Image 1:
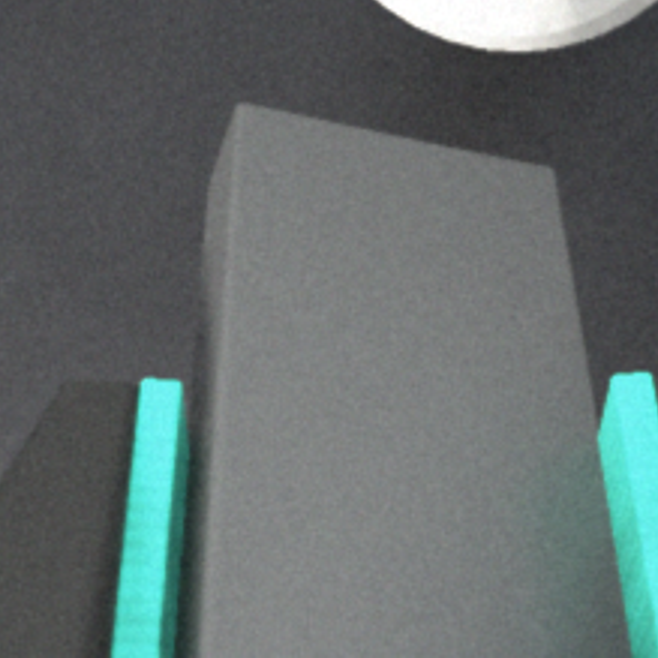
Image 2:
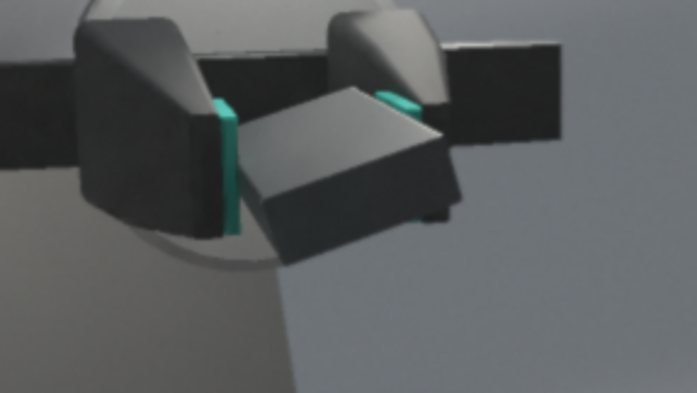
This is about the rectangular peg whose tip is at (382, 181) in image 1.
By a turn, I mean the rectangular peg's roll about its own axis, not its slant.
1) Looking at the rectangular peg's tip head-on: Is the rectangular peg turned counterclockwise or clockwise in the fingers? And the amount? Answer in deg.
Counterclockwise, 16°

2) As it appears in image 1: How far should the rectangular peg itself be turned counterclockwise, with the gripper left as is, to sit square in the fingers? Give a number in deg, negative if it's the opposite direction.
16

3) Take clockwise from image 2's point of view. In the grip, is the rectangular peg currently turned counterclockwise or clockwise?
Counterclockwise
